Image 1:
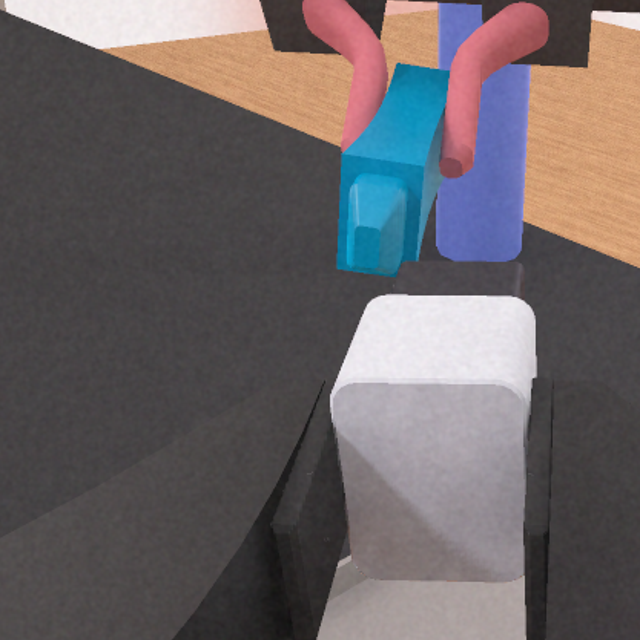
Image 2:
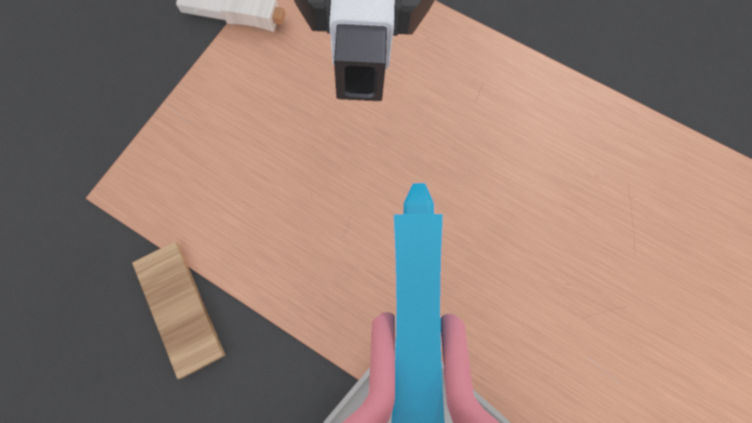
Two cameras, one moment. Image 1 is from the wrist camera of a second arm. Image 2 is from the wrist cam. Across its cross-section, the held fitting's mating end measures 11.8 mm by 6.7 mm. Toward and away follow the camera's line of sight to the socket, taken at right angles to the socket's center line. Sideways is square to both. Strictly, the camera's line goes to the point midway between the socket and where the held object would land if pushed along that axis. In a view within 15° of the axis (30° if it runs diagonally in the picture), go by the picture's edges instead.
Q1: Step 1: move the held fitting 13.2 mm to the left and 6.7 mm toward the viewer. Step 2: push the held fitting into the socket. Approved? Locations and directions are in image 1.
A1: Not yet. That move goes the wrong way. Twist the held fitting 9 degrees clockwise, as seen from its tail end. Shift the held fitting 13.2 mm to the right and 6.7 mm toward the viewer. Then guide it straight in.
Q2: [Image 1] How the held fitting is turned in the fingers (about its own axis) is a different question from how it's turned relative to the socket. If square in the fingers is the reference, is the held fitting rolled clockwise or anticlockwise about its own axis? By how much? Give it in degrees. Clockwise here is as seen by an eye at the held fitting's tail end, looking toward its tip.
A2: anticlockwise, 6 degrees
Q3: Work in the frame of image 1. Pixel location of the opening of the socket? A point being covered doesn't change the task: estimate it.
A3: (465, 340)
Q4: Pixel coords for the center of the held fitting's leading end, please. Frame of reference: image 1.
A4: (366, 247)
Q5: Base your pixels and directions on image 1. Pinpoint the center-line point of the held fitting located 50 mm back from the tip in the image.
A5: (422, 120)
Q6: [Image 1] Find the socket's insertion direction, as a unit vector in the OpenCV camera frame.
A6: [-0.04, 0.53, -0.85]
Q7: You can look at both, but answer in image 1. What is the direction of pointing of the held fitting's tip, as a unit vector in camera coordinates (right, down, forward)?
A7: [-0.03, 0.53, -0.85]
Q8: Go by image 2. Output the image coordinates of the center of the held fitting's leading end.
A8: (419, 187)
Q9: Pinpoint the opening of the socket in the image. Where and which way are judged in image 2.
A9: (359, 82)
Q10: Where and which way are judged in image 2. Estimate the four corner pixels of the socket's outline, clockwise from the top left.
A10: (343, 66), (375, 68), (373, 96), (344, 95)
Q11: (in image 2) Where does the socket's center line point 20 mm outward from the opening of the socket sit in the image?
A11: (355, 159)
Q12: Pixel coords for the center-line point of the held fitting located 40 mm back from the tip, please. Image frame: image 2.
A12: (419, 371)
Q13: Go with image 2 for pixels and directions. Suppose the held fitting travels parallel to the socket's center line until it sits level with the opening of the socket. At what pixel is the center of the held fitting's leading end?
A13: (419, 89)
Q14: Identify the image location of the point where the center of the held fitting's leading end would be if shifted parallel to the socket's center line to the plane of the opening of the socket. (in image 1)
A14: (319, 352)
